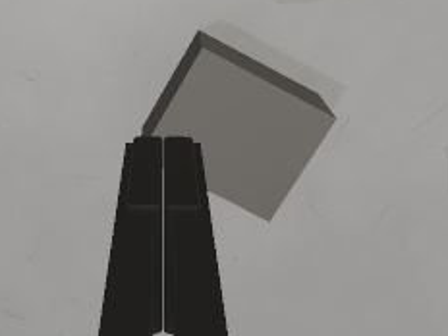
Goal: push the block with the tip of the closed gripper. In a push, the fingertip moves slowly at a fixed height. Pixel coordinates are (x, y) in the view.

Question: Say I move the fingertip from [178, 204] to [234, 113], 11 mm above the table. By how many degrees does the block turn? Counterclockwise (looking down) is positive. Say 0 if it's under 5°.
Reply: 0
